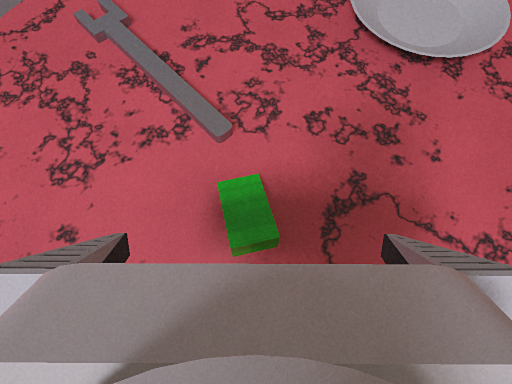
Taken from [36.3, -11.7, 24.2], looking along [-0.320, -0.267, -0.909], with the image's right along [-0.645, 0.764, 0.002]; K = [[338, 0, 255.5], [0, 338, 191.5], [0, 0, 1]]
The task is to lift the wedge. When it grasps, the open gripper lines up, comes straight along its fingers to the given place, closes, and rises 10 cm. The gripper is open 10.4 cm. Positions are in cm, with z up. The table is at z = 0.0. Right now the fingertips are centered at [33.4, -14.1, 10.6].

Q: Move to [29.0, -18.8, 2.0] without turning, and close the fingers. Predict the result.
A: The fingers miss it, and close on air.

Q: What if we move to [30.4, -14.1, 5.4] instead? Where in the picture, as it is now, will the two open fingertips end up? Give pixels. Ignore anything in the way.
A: [199, 230] and [378, 230]

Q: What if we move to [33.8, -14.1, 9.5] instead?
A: [132, 258] and [370, 259]

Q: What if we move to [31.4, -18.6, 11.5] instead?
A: [90, 140] and [325, 141]

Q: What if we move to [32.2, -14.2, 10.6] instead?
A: [149, 221] and [395, 222]

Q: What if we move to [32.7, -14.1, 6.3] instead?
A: [166, 257] and [360, 258]

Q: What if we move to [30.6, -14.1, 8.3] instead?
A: [188, 216] and [396, 217]

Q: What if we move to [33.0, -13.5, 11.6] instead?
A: [140, 239] and [411, 240]

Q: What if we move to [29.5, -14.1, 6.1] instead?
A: [208, 214] and [391, 215]
